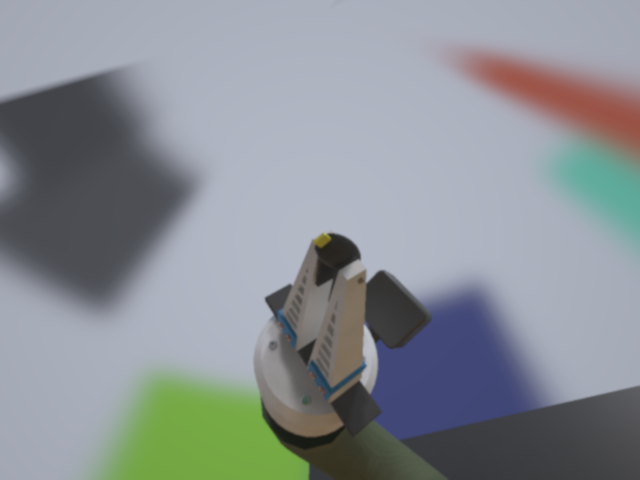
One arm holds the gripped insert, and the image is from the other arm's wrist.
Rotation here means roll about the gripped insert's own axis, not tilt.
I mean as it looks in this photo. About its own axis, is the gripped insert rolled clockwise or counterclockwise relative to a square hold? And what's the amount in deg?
6 deg clockwise
